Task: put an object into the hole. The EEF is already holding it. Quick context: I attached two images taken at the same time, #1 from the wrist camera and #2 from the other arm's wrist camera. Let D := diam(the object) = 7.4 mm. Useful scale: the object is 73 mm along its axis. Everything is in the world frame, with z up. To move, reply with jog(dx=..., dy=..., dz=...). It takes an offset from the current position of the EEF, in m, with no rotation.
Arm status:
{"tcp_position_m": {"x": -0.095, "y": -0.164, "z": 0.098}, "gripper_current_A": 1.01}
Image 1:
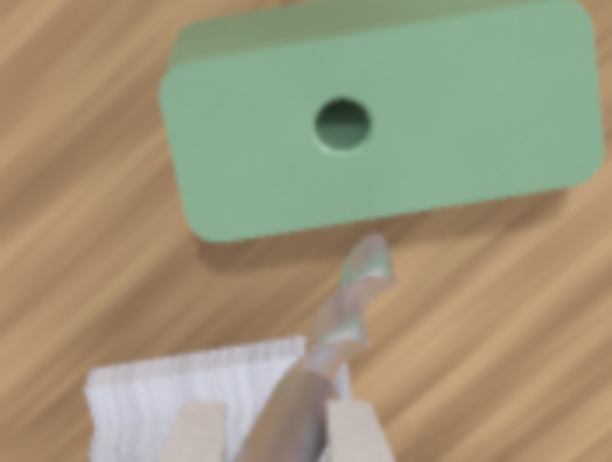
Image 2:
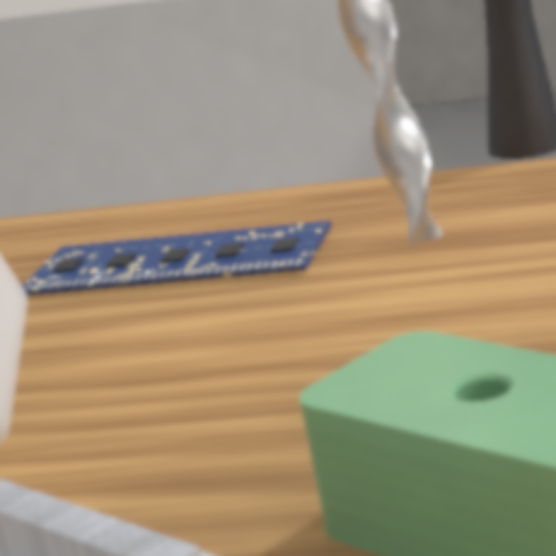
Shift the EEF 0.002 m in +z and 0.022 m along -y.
jog(dx=0.000, dy=-0.022, dz=0.002)

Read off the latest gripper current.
1.01 A
